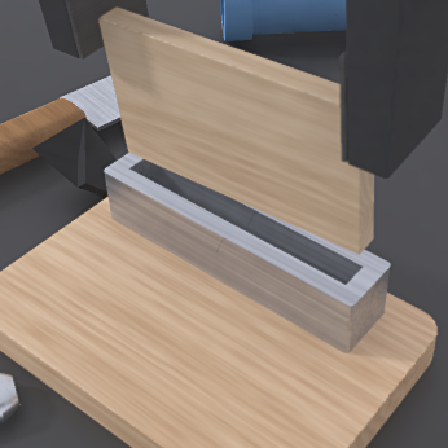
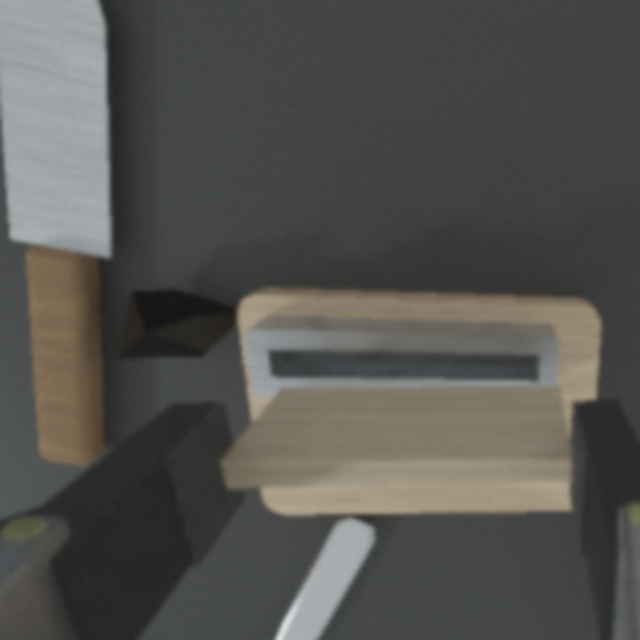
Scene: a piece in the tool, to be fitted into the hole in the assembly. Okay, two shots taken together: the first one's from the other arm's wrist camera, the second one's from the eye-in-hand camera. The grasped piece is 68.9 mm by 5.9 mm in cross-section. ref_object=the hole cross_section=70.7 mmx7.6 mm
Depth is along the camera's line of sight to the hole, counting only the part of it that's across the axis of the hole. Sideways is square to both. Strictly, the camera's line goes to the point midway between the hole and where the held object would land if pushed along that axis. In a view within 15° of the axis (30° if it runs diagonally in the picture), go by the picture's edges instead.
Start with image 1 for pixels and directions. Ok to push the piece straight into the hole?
No. Tilt the piece's rear end 4 deg right, pivoting on its leading end. Turn it 2 deg clockwise, as seen from its rear end. Move the piece 1.1 mm left and 6.6 mm away from the camera. Then guide it straight in.
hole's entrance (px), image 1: [239, 214]
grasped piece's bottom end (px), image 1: [242, 193]
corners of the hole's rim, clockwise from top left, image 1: [128, 168], [148, 154], [363, 266], [345, 285]
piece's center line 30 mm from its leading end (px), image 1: [230, 90]
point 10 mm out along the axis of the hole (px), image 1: [238, 184]
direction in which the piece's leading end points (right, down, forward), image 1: [0.04, 0.76, 0.65]
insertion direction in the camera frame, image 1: [-0.03, 0.78, 0.63]
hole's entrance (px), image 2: [408, 365]
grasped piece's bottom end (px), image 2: [424, 397]
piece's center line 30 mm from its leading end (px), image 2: [408, 451]
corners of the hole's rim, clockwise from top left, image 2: [267, 349], [540, 354], [539, 381], [270, 377]
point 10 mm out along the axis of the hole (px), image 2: [404, 377]
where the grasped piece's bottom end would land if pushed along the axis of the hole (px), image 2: [428, 381]
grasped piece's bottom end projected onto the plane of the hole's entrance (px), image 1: [243, 232]
